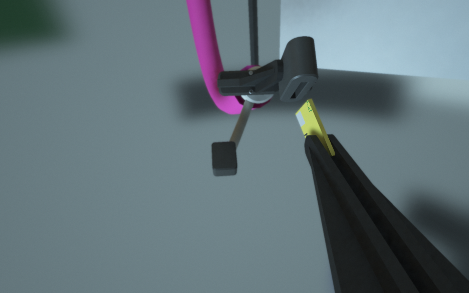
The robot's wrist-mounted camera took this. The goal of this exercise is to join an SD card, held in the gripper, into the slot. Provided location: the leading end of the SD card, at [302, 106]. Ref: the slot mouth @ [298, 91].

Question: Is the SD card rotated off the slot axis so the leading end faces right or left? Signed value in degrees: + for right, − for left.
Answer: -16
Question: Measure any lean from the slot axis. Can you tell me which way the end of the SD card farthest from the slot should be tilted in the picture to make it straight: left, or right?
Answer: Left
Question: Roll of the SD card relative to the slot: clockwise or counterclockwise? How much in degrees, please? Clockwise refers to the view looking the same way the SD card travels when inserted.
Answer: 0°
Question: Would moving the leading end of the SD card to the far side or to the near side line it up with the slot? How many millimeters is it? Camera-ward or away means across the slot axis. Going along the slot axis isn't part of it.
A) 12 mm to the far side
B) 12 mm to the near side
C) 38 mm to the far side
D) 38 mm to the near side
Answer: A
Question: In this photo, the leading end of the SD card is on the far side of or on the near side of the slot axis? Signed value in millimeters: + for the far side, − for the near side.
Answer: -12
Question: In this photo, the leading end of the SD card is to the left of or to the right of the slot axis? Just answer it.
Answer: right
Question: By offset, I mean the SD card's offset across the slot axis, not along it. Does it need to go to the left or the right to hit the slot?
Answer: left
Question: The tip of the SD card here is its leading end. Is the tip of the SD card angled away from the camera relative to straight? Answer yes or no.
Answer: no
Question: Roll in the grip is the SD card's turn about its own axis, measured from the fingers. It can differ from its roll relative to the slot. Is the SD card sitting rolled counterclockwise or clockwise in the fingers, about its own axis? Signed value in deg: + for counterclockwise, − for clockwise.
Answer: 0
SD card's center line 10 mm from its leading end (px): [309, 122]
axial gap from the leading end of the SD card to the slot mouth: 14 mm
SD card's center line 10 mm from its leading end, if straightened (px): [304, 123]
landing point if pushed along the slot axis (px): [300, 83]
